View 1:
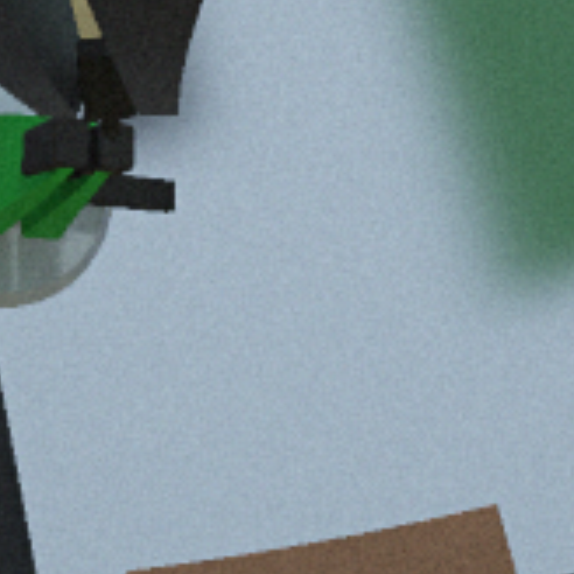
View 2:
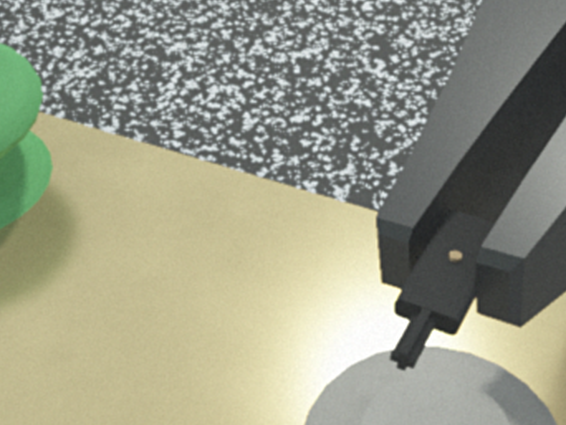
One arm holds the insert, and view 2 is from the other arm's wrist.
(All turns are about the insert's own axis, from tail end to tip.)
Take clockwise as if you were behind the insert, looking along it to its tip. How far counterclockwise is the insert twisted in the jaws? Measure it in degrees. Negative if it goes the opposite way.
10
